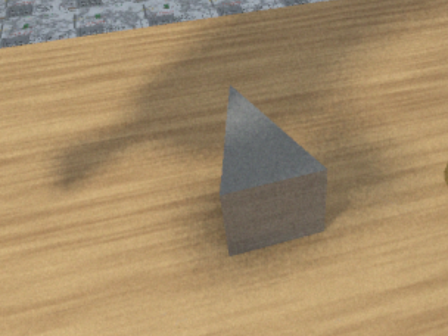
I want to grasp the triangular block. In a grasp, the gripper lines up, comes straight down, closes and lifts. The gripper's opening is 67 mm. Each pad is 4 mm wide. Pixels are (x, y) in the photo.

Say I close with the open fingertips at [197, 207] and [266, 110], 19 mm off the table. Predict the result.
It's held firmly, and lifts cleanly.
